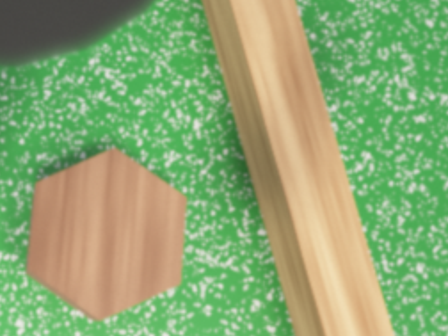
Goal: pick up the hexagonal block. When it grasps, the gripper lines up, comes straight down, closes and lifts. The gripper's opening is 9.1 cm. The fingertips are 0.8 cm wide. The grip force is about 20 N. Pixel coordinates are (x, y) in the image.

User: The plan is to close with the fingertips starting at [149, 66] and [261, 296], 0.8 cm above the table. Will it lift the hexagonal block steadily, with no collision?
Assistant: No.
